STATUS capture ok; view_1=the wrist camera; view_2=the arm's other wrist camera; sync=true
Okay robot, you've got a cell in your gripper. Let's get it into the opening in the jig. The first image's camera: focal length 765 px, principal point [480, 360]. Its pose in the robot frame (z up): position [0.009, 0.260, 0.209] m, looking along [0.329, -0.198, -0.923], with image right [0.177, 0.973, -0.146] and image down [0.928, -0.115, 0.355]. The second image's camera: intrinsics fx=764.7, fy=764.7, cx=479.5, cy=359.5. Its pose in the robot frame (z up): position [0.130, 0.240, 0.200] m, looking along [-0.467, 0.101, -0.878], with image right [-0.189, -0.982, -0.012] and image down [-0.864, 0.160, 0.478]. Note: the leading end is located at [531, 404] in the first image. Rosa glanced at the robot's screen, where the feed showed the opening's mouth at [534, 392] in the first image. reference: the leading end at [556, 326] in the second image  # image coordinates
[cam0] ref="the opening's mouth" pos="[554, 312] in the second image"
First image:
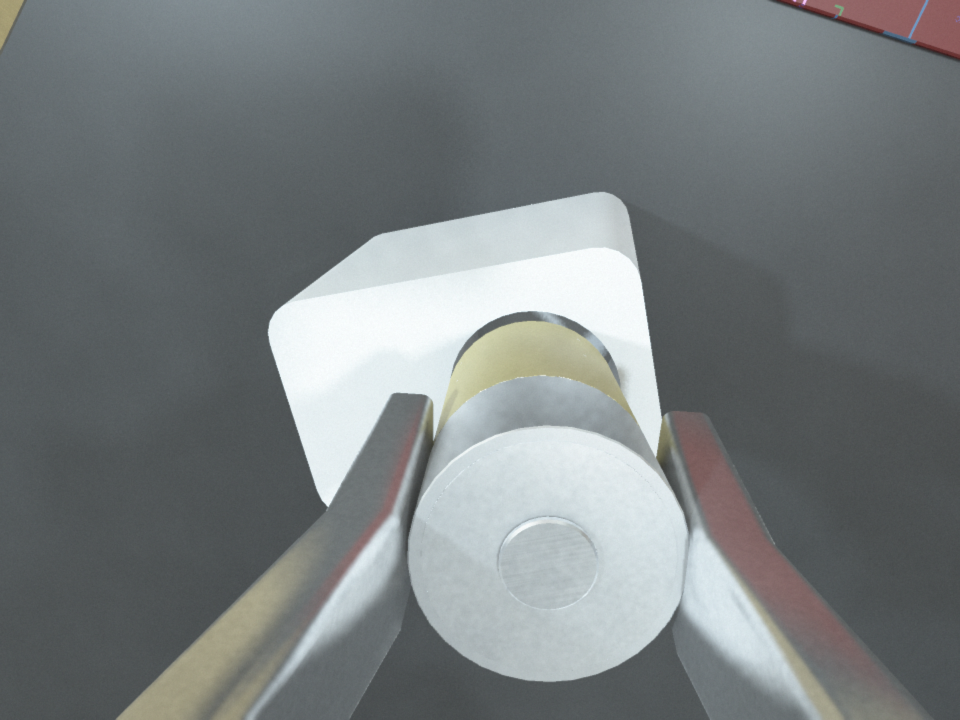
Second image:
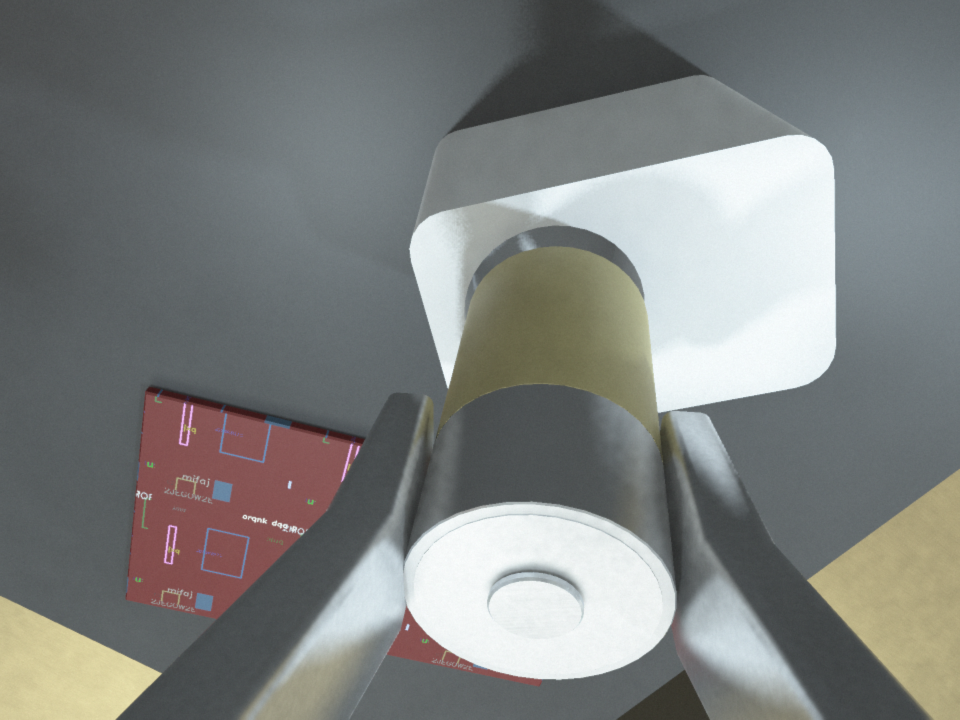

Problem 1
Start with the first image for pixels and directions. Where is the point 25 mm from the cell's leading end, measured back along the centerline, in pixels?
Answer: [536, 450]

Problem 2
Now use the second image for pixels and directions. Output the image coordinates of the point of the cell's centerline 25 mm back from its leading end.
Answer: [550, 411]

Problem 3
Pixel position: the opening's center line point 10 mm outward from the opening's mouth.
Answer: [558, 335]

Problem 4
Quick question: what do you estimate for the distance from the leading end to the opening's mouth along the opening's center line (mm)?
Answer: 5.9

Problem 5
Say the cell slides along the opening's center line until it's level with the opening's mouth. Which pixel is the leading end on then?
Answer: [554, 312]

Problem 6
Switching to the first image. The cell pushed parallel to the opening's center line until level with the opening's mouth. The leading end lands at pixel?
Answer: [534, 392]

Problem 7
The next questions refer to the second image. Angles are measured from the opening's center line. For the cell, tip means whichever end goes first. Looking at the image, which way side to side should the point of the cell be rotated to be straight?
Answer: Left

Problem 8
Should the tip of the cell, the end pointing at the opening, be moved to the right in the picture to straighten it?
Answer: No

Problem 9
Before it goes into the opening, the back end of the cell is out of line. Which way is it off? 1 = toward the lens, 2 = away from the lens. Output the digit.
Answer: 2

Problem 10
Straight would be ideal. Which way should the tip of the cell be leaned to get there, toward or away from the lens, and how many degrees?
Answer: Away from the lens, 6°

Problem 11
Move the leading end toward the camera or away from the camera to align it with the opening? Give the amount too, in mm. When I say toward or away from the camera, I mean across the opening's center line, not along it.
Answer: 0.1 mm toward

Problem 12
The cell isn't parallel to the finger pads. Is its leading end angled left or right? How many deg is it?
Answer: 2 degrees right
